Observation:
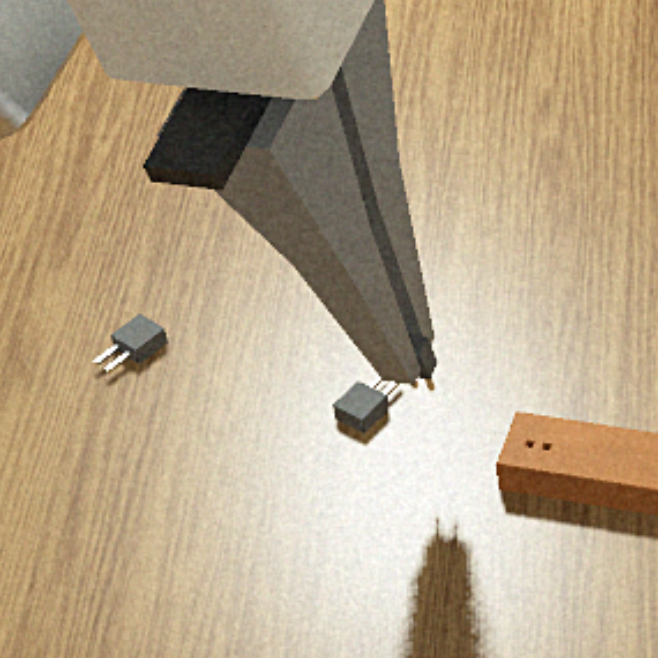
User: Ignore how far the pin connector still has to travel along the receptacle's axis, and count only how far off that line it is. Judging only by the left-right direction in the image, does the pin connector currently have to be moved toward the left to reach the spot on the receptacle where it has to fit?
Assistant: No

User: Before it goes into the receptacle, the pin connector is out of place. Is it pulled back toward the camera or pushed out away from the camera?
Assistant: Pushed out
